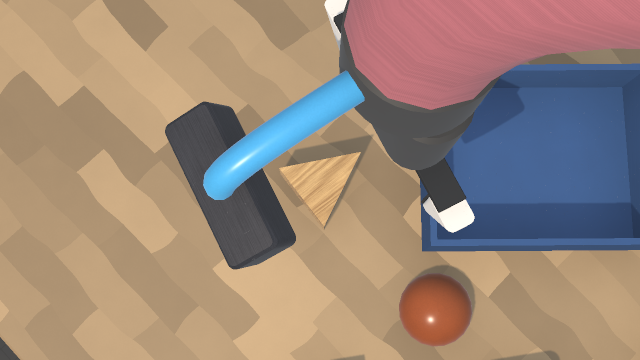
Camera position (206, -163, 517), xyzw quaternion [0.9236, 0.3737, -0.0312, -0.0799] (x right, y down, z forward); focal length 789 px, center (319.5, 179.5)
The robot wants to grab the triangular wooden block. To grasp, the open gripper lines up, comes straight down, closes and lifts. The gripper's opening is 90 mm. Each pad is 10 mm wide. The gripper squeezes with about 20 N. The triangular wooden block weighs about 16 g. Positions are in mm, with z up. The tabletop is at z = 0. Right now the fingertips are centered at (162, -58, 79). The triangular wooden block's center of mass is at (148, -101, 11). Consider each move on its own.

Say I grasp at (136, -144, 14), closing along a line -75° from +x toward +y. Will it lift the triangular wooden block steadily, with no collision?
No.

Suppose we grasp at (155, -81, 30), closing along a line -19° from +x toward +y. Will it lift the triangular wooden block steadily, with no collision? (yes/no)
no
